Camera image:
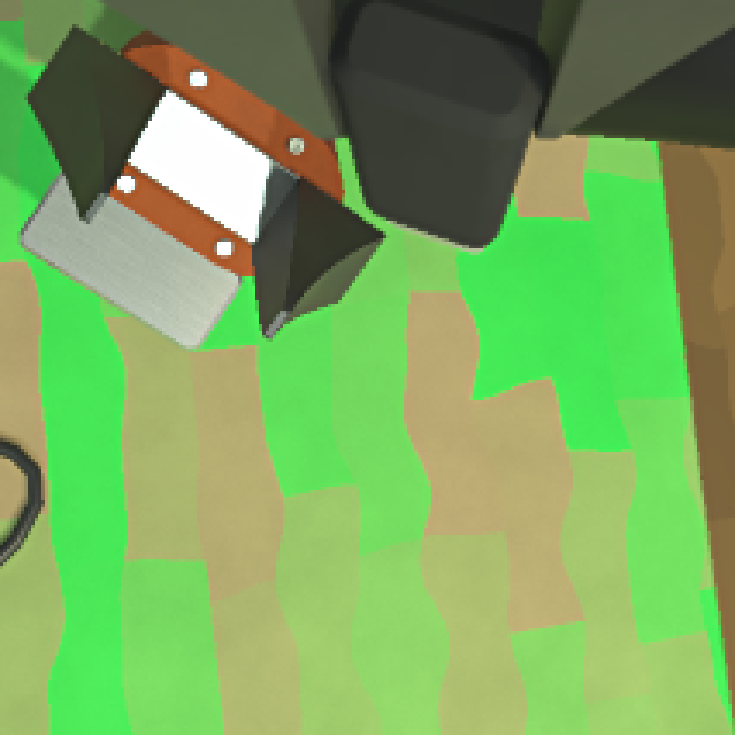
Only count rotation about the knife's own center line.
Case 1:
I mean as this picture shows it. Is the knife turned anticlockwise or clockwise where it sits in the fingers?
clockwise

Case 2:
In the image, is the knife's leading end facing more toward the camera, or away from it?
away
